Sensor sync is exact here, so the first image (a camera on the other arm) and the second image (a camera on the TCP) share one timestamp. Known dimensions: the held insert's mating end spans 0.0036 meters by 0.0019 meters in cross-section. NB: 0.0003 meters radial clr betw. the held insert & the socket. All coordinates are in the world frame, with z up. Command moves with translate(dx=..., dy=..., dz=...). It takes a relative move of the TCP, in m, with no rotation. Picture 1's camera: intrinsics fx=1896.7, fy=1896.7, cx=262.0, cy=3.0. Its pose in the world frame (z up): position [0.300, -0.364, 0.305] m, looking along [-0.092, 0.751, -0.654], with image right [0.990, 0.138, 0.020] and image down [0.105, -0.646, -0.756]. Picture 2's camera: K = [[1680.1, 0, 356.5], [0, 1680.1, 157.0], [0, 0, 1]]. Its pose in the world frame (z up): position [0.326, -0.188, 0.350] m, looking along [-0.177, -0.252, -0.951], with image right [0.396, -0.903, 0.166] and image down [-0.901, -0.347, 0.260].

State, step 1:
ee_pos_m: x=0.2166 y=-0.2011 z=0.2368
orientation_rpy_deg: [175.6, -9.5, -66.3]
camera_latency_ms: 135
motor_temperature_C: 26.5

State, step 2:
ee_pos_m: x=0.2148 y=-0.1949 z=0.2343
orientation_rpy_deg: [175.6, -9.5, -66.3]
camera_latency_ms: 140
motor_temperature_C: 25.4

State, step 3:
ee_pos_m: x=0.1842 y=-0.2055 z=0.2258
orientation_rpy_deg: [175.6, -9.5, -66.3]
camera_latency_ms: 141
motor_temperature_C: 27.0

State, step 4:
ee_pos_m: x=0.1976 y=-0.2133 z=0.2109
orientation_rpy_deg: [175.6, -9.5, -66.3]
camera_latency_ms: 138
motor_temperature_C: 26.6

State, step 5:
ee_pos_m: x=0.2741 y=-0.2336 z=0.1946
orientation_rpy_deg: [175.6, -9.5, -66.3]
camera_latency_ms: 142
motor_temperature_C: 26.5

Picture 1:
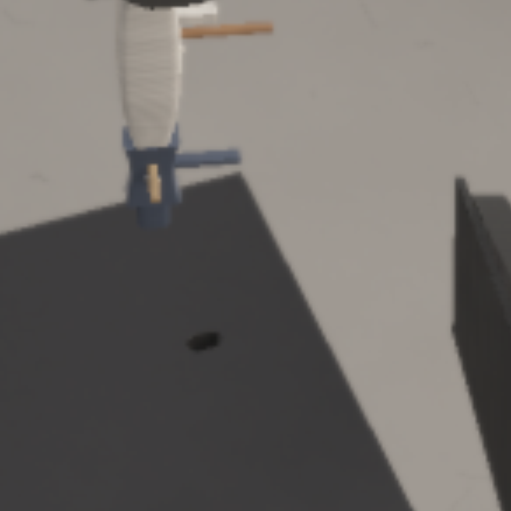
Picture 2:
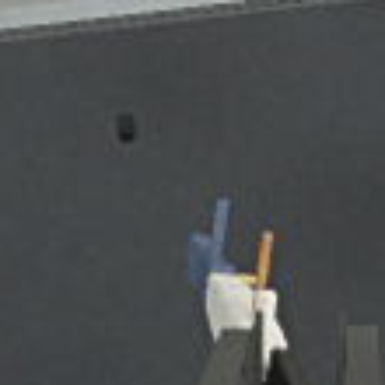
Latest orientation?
[175.6, -9.5, -66.3]

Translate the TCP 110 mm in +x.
translate(dx=0.1100, dy=0.0000, dz=0.0000)

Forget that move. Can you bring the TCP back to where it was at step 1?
translate(dx=-0.0575, dy=0.0325, dz=0.0422)

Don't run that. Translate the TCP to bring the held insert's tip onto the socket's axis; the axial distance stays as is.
translate(dx=0.0041, dy=0.0093, dz=0.0000)
